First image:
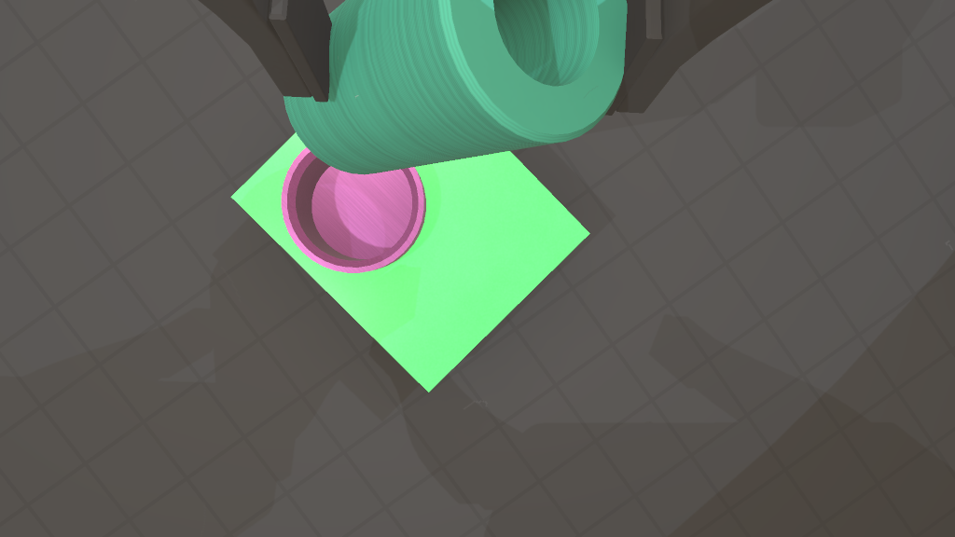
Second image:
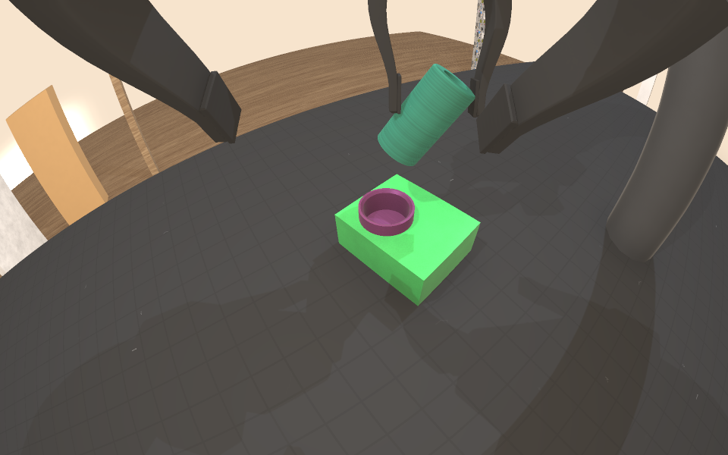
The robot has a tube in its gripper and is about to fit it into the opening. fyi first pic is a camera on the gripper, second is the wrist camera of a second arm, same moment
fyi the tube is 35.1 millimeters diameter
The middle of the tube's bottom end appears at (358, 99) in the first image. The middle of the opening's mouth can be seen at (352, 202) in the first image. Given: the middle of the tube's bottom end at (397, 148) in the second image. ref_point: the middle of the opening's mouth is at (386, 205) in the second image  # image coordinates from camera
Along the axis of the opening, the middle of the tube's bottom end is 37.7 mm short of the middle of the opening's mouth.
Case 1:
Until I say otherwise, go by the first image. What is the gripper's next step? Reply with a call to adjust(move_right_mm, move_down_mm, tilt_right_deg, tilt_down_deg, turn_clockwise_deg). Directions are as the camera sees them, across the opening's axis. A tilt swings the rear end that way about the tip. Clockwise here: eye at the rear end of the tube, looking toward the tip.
adjust(-8.7, 21.3, -33, -2, 0)
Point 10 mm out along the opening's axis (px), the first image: (346, 199)
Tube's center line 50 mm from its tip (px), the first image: (481, 44)
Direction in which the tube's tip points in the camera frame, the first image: [-0.57, -0.07, 0.82]
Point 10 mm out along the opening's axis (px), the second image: (386, 195)
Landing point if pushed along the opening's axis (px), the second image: (396, 188)
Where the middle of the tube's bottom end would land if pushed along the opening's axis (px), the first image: (381, 131)
